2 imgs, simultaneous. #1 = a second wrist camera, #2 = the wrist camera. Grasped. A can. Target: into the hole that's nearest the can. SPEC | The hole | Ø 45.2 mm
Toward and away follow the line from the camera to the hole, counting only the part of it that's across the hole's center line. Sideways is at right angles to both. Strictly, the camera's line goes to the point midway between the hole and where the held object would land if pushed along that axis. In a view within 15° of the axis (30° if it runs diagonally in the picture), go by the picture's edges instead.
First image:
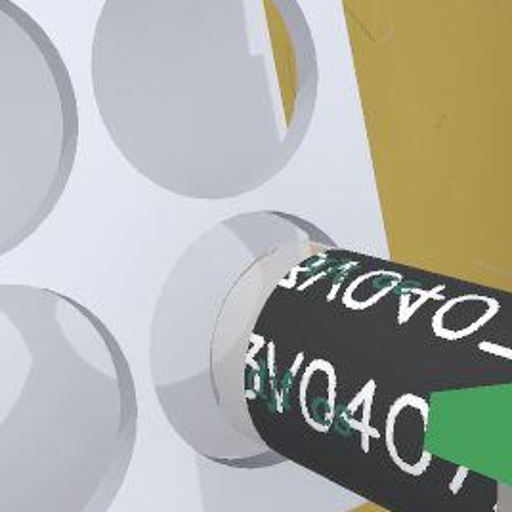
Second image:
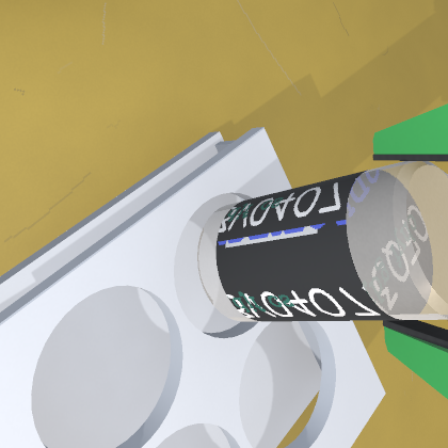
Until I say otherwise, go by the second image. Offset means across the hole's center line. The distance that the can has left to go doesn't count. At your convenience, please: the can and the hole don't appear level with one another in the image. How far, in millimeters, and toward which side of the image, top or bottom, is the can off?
Toward the top, 1 mm
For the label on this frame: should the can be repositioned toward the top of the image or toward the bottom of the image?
Bottom
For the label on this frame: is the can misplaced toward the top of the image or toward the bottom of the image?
Top
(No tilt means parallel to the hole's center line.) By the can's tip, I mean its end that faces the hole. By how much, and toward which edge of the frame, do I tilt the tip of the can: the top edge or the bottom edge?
12.3° toward the top edge
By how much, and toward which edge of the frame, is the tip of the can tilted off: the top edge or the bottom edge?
12.3° toward the bottom edge
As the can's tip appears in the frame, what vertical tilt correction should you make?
Tip tilted up
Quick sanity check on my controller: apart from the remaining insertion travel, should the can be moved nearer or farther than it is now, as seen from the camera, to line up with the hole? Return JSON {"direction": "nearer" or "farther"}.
{"direction": "farther"}
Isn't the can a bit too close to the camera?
Yes
